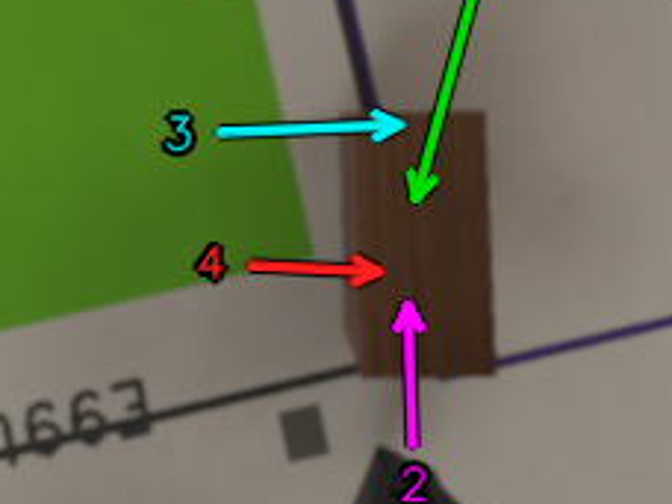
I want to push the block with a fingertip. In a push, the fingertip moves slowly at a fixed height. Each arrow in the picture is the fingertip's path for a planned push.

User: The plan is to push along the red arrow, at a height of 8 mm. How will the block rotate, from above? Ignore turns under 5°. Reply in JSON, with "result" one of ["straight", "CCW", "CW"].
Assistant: {"result": "CCW"}
